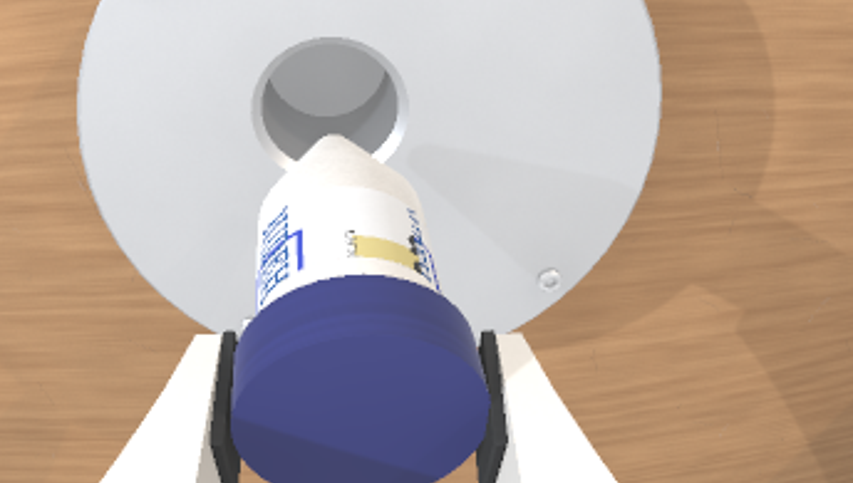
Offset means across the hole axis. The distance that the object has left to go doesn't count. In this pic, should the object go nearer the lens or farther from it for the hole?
Nearer
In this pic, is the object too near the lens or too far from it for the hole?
Too far
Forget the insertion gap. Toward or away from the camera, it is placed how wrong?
Too far away from the camera
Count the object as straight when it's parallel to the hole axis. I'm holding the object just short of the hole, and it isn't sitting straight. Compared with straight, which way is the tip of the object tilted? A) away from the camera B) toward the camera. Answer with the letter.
B
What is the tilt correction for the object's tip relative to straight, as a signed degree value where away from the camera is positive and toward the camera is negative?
+5°
